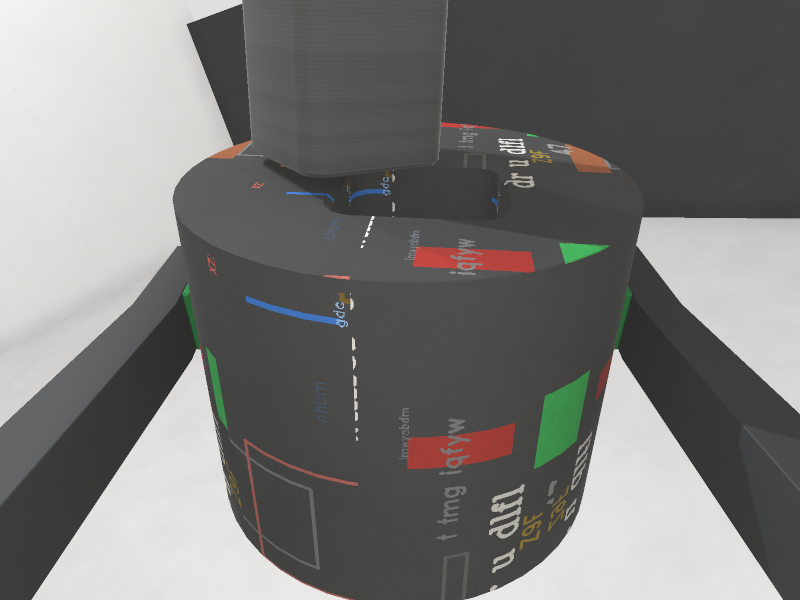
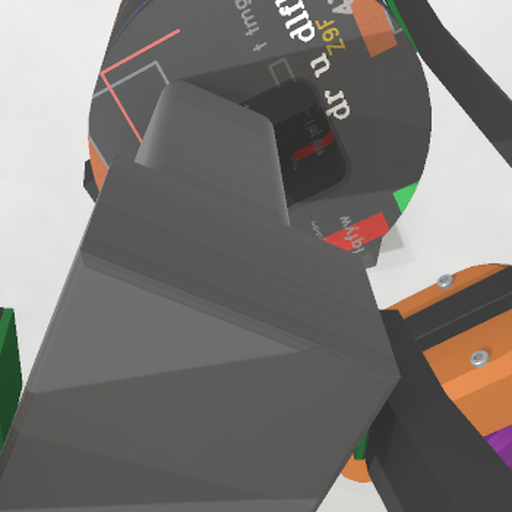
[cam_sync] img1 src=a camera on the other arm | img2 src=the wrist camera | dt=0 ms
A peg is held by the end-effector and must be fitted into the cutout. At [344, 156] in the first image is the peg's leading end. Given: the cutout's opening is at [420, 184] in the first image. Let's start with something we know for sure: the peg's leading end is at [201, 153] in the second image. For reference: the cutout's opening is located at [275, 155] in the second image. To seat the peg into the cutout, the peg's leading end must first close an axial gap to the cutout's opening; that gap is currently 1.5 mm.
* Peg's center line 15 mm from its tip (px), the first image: [343, 63]
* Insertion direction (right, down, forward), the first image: [-0.01, 0.87, 0.50]
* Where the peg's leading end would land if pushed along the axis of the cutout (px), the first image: [344, 165]

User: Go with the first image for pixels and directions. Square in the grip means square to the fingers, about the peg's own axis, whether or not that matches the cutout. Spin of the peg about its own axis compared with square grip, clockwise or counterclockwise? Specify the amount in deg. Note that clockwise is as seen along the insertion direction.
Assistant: 22 deg clockwise
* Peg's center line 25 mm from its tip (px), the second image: [198, 191]

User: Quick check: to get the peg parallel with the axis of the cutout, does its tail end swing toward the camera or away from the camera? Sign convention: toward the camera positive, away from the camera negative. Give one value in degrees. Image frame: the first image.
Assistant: 5
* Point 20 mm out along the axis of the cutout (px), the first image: [423, 51]
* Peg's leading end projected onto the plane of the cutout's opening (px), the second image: [201, 150]
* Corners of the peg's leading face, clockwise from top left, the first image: [250, 149], [368, 139], [442, 164], [311, 179]

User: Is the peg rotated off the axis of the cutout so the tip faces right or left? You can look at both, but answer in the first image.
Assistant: Left

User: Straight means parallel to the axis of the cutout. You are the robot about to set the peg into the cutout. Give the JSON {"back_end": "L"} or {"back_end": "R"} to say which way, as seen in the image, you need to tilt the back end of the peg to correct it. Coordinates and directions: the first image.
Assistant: {"back_end": "L"}

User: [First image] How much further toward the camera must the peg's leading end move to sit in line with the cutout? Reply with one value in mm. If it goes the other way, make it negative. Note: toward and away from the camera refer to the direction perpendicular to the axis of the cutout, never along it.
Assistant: 10.4

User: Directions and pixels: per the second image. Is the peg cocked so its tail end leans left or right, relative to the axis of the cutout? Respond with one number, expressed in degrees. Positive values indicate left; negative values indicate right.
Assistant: 1

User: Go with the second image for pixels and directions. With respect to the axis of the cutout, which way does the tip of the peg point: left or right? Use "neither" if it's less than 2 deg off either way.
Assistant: neither

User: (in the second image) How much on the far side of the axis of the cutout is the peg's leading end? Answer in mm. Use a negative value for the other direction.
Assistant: -3.0

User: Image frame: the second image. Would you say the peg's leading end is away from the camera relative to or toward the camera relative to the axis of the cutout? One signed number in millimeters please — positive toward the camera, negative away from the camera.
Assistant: 3.0
